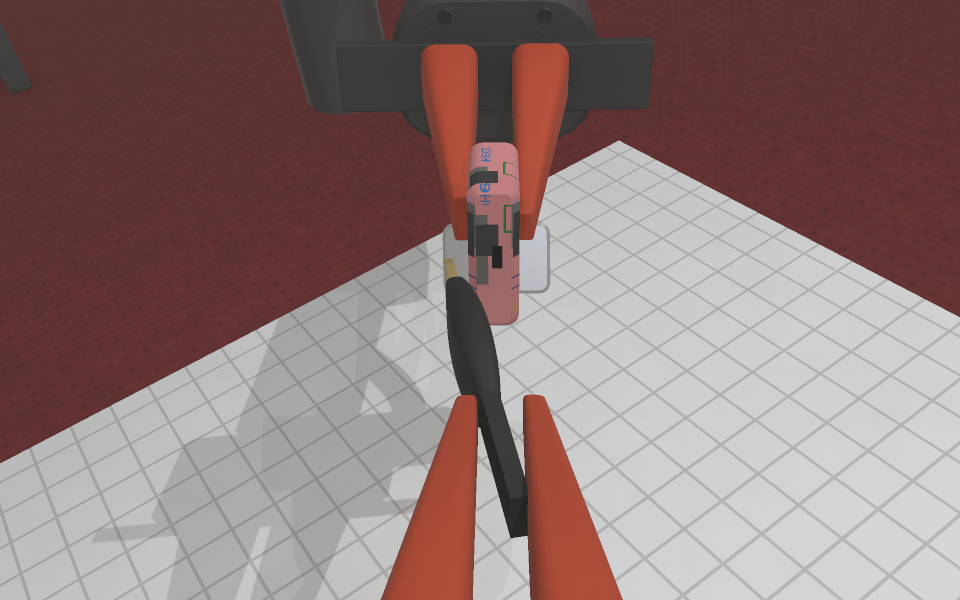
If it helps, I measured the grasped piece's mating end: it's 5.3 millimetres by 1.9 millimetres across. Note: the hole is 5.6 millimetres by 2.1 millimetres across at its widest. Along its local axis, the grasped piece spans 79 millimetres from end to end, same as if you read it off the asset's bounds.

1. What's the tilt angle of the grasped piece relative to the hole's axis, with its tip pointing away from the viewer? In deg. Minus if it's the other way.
1
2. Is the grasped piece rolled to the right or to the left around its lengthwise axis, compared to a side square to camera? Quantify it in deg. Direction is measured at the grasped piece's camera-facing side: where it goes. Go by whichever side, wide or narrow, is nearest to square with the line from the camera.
12° right
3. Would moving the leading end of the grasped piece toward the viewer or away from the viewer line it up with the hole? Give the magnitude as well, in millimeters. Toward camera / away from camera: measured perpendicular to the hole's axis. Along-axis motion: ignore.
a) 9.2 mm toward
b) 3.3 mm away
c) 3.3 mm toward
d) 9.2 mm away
c
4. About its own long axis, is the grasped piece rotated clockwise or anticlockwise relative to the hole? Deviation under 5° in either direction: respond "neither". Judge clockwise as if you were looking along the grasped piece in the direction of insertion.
neither
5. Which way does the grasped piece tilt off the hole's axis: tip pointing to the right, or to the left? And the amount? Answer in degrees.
11° left
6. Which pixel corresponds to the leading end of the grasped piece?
(448, 268)
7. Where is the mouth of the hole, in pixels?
(497, 257)
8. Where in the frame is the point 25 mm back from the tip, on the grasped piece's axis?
(465, 327)
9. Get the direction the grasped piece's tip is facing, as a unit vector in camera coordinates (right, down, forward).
[-0.17, -0.51, 0.84]
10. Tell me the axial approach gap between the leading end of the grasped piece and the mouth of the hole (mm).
0.3
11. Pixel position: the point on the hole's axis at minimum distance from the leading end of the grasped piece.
(497, 258)
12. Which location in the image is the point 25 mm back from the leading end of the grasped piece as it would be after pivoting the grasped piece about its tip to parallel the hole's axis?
(442, 330)
